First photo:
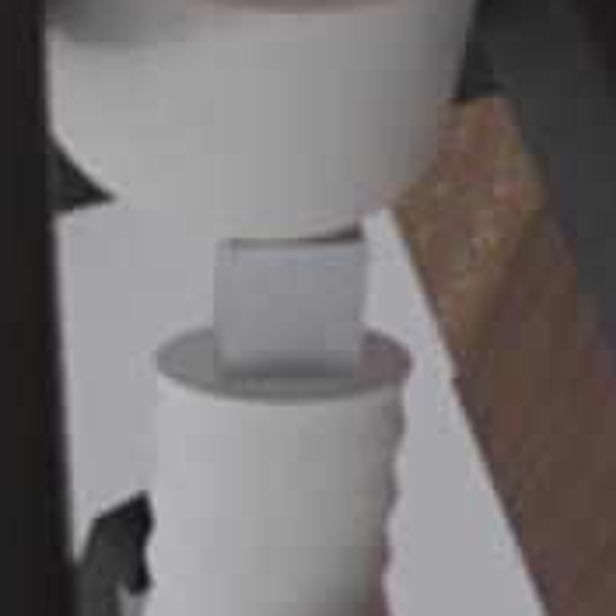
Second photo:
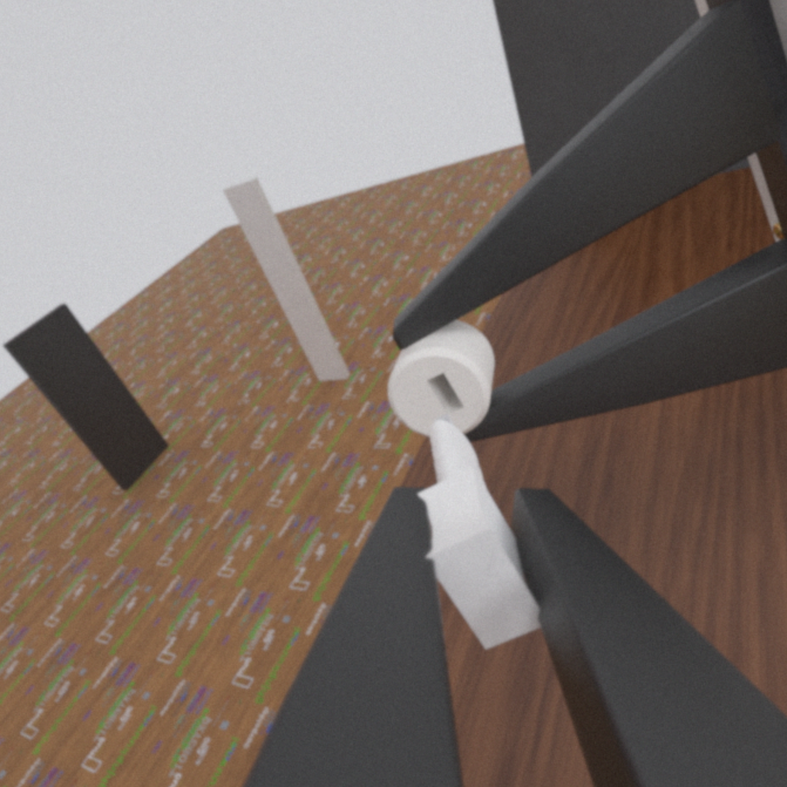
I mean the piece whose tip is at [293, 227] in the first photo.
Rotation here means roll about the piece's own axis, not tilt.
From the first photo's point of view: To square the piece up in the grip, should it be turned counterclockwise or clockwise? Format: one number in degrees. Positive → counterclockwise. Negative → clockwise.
+31
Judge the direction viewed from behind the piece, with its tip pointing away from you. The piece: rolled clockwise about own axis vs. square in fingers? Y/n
No
